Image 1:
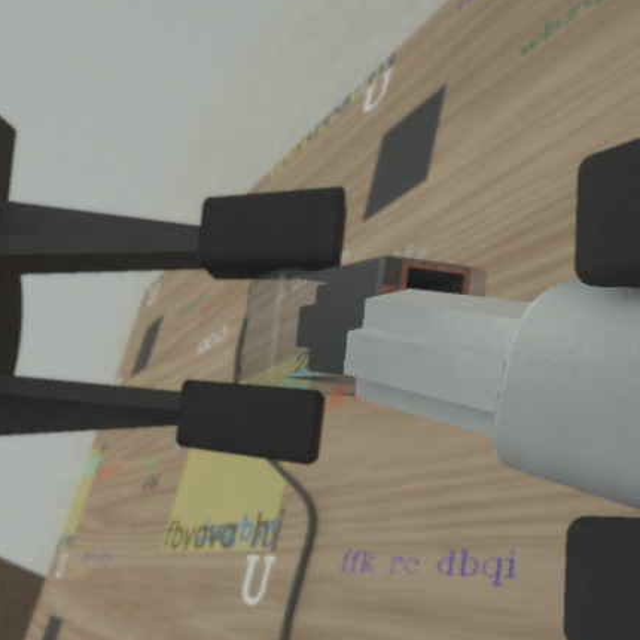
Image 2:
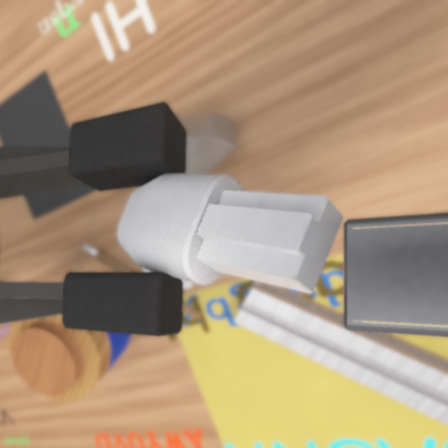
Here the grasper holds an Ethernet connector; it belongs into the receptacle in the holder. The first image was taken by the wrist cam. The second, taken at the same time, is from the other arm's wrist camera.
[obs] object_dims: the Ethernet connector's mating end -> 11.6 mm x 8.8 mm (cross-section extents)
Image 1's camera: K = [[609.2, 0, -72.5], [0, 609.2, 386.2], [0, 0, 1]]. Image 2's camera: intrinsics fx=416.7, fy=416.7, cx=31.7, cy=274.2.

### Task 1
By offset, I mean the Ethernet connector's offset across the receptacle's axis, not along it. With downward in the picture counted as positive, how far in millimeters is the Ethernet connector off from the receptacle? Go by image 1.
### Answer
+2.0 mm
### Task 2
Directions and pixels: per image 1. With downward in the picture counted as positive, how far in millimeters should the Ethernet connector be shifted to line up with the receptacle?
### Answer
-2.0 mm
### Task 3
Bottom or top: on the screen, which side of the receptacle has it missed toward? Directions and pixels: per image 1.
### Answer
bottom
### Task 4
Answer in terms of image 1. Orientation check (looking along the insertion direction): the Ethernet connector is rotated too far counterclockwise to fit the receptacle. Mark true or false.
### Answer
True
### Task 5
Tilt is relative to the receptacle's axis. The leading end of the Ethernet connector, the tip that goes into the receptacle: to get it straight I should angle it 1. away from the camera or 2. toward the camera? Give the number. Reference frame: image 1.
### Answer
1
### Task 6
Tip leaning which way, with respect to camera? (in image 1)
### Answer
Toward the camera.
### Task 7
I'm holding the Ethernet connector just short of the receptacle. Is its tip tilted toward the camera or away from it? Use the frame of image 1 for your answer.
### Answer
Toward the camera.
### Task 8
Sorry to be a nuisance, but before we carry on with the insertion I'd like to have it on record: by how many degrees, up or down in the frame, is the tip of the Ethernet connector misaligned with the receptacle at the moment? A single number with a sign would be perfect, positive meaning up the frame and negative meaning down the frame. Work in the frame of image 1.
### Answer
+15.6°
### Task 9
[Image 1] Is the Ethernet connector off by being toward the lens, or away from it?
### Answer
Toward the lens, 8.8 mm.
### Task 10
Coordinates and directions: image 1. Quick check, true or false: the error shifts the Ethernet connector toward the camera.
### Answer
True
